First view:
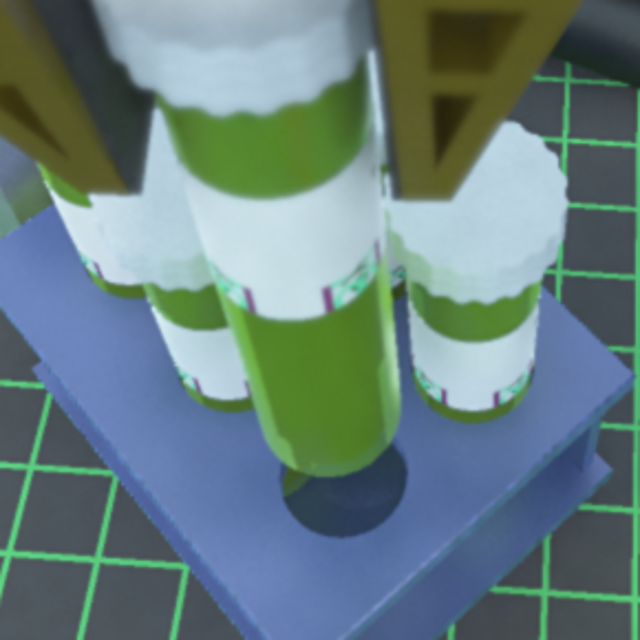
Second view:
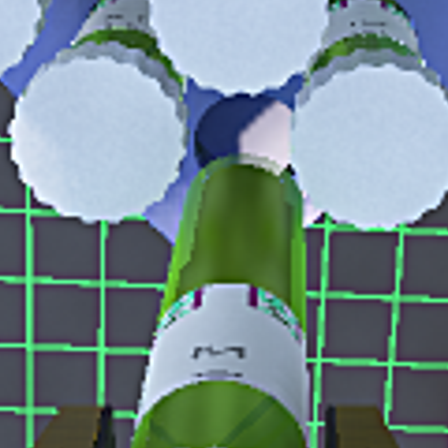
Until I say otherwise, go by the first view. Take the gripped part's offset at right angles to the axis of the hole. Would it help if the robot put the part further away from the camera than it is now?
Yes
